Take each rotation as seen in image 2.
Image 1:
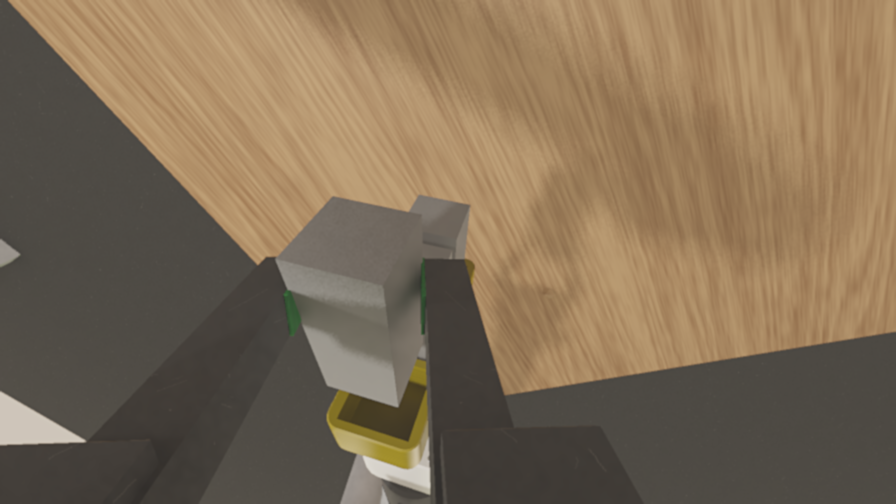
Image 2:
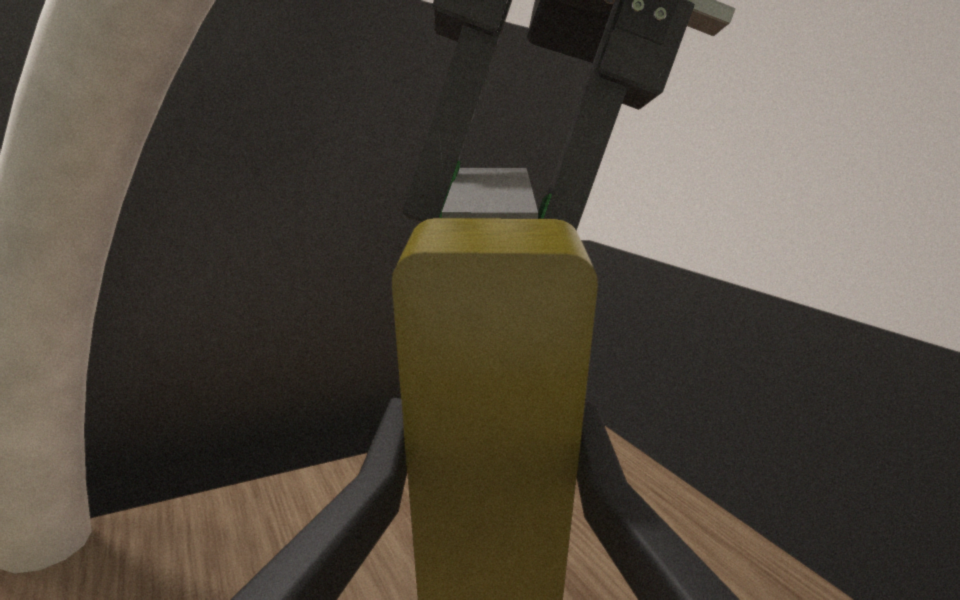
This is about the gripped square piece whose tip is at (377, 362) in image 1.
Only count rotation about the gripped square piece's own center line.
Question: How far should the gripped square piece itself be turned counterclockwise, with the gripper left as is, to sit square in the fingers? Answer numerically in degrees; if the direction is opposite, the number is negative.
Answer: -18.9
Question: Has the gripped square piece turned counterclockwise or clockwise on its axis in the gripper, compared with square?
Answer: Counterclockwise
